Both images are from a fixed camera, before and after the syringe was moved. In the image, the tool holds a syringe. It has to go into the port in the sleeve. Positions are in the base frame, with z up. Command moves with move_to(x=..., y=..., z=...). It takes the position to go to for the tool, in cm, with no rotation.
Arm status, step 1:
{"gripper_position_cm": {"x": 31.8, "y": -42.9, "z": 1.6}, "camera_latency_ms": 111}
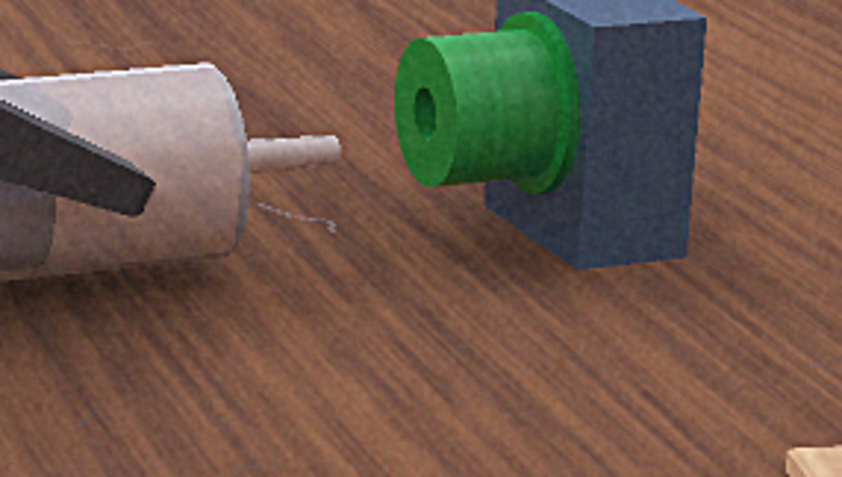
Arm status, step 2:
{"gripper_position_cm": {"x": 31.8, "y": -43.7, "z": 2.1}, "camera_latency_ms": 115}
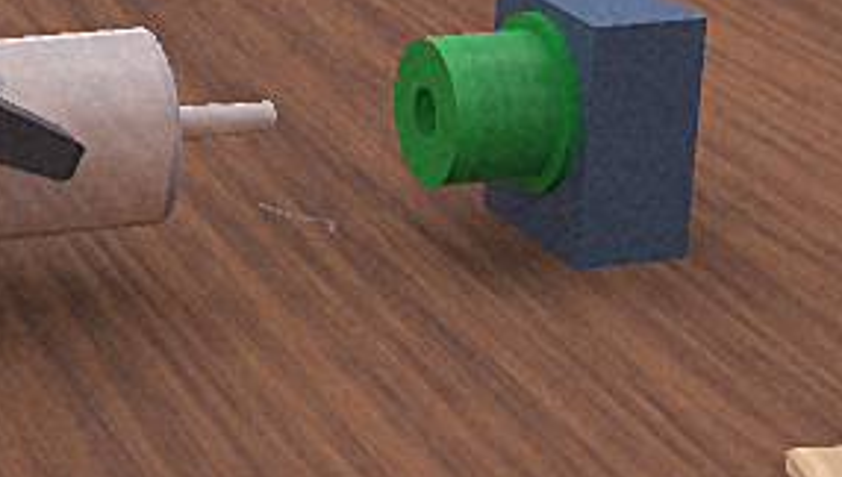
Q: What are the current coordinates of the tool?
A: {"x": 31.8, "y": -43.7, "z": 2.1}

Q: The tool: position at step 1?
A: {"x": 31.8, "y": -42.9, "z": 1.6}

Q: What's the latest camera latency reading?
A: 115 ms
